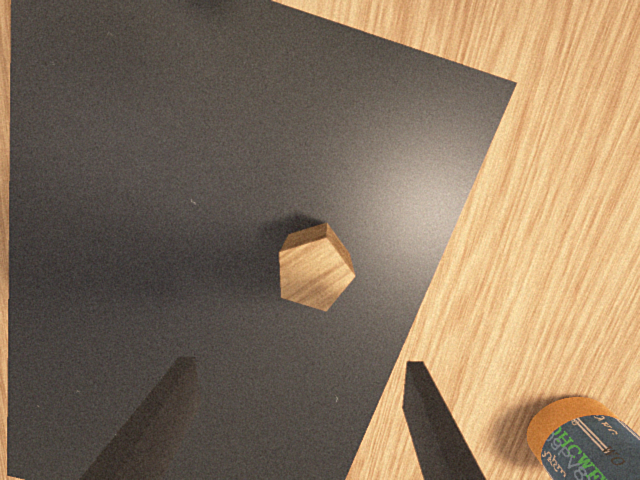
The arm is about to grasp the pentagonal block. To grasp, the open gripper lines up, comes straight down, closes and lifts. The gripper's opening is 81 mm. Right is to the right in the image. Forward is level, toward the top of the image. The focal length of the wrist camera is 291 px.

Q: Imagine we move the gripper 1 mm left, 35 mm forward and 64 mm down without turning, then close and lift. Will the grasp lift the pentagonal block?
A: Yes.
